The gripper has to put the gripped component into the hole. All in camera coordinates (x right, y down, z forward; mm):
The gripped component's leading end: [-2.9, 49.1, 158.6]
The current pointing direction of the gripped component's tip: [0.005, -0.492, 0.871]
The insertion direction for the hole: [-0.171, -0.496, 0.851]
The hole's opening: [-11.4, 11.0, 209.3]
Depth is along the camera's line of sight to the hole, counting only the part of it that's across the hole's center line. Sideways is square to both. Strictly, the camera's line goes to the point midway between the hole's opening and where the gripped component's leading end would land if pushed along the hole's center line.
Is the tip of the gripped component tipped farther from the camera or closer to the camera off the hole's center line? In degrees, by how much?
2 degrees farther
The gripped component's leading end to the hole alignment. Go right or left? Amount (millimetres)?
3.4 mm right
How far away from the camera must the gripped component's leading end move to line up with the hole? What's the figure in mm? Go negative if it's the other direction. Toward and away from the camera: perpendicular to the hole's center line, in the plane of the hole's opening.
-7.0
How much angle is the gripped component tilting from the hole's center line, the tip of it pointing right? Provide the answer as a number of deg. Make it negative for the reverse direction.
10
